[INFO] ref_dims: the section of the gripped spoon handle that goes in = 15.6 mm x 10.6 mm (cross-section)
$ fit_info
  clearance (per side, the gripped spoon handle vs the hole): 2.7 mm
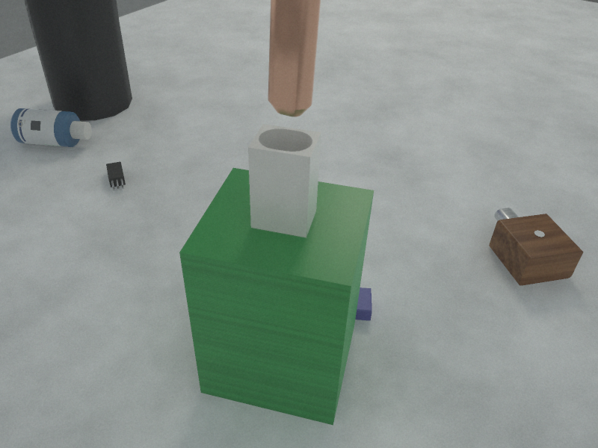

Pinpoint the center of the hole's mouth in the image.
x=285, y=139

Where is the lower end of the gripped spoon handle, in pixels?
x=289, y=111

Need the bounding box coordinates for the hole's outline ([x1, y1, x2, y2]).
[258, 128, 312, 151]

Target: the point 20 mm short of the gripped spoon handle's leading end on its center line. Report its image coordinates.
x=292, y=55

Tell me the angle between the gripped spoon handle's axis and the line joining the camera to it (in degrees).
64°

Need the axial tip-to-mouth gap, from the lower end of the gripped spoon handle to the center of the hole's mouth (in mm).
18.1 mm

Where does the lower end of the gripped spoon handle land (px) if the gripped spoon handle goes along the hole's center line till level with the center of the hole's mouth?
x=288, y=156

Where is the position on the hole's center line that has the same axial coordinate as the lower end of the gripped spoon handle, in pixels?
x=286, y=96

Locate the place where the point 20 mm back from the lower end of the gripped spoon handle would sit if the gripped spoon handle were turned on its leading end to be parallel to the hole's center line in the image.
x=290, y=55

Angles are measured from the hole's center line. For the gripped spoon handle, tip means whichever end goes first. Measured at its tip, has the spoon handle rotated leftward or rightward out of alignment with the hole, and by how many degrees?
Leftward, 2°

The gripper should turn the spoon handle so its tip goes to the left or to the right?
So the tip goes to the right.

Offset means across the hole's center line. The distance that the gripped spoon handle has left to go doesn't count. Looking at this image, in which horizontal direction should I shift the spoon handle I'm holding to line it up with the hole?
To the left.

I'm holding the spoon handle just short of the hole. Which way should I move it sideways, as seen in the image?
Left.

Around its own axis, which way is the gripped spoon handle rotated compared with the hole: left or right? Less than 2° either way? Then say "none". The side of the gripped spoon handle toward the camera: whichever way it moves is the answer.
left

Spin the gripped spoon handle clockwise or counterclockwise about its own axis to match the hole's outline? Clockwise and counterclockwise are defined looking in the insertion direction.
counterclockwise

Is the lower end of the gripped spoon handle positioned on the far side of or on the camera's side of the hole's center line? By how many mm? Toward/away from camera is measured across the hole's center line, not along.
camera's side, 12.0 mm

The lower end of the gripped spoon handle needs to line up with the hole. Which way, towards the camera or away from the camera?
away

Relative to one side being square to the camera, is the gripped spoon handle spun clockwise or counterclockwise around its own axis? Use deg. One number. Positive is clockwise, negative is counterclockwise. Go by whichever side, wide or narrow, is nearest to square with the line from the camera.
22
